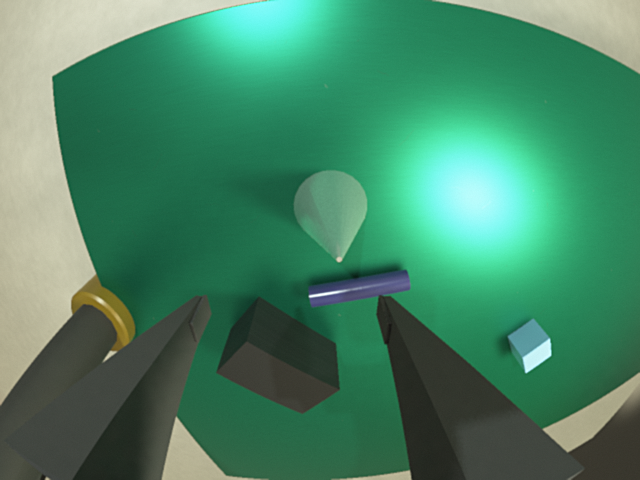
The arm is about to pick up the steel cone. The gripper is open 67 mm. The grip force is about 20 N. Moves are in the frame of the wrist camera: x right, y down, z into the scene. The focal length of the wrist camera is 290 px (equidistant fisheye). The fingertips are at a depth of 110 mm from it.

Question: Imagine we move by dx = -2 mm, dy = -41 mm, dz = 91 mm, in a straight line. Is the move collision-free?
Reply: No

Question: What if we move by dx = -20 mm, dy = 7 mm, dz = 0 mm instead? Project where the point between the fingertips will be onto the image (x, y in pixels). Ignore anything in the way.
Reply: [241, 321]

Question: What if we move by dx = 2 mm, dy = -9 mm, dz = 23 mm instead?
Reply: [300, 276]

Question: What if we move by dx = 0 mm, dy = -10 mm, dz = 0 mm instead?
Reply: [290, 280]

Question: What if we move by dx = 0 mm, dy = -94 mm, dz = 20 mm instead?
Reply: [297, 99]

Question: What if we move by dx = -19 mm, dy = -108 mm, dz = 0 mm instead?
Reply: [252, 55]

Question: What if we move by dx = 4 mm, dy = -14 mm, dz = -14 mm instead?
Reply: [297, 274]

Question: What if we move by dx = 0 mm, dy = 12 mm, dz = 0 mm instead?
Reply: [291, 335]

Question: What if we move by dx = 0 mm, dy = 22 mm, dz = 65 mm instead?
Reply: [302, 317]
